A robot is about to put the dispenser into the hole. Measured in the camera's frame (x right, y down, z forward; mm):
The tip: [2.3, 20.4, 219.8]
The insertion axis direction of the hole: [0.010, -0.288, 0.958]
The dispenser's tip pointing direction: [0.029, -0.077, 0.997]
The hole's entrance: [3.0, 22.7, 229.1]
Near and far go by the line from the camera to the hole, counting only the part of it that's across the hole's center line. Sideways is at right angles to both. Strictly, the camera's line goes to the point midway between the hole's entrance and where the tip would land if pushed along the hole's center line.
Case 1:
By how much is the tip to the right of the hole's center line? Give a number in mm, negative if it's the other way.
-0.6
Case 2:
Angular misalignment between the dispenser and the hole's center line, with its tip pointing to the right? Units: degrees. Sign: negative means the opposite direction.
1
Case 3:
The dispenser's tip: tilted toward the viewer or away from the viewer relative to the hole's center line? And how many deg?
away, 12°
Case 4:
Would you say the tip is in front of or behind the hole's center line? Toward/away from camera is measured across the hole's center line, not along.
in front
